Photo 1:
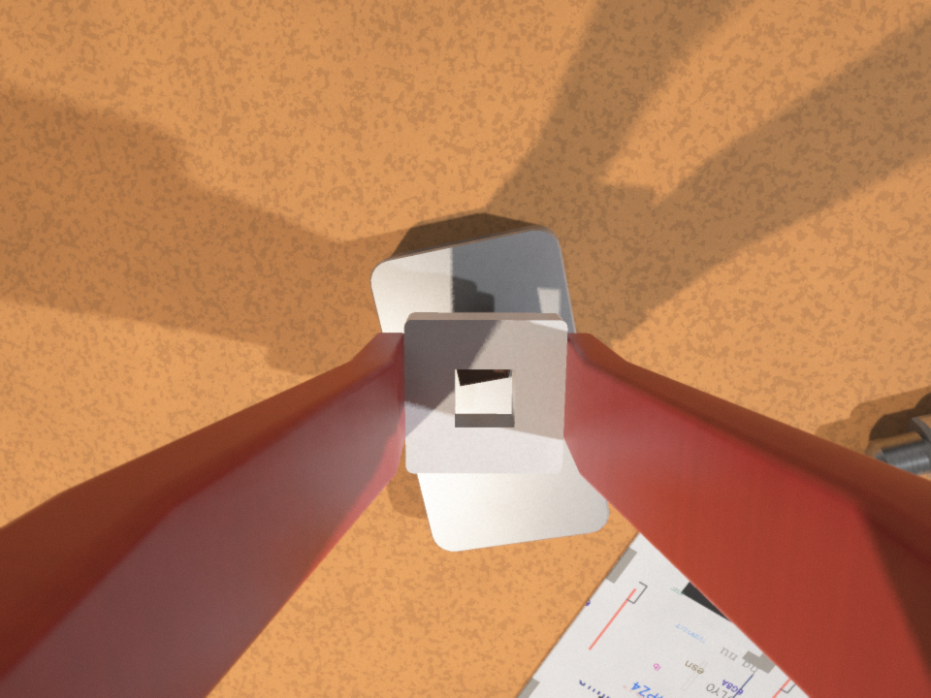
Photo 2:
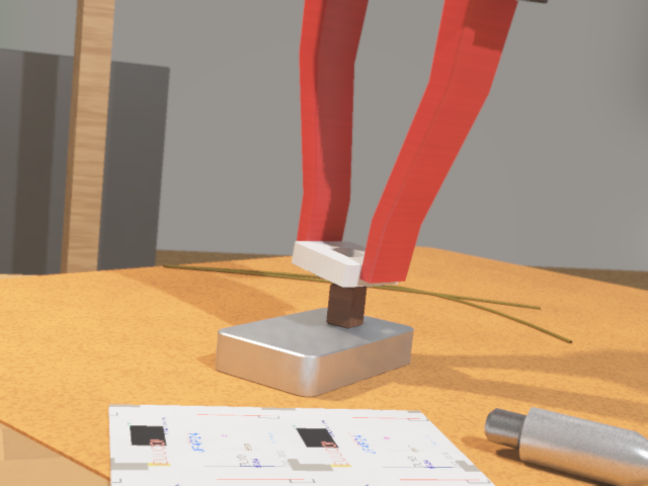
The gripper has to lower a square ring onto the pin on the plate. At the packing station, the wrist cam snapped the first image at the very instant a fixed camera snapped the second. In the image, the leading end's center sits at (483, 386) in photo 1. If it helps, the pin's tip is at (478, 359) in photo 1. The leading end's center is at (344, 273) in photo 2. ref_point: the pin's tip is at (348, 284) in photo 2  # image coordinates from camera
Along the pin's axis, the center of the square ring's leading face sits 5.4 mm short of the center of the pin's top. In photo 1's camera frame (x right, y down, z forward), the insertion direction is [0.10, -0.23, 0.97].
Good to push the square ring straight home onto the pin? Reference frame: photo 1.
Not yet. Tilt the square ring's back end 6° to the left and 3° further from the camera, pivoting on its leading end. Twist it 12° anticlockwise, as seen from its back end. Move the square ring 3.1 mm to the left and 4.4 mm nearer to the camera. Then slide it straight on.
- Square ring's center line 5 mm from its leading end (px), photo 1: (484, 392)
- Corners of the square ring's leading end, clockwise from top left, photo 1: (407, 312), (561, 312), (555, 457), (409, 457)
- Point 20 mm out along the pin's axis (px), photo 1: (470, 382)
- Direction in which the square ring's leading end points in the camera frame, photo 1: [-0.01, -0.22, 0.98]
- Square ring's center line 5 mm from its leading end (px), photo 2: (346, 262)
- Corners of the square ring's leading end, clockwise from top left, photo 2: (289, 262), (345, 261), (399, 284), (343, 287)
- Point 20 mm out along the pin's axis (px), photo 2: (353, 240)
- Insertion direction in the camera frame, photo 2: [-0.10, 0.99, 0.13]
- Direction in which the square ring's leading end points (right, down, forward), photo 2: [-0.19, 0.96, 0.21]
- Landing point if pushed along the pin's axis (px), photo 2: (343, 285)
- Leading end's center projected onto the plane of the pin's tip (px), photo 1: (485, 380)
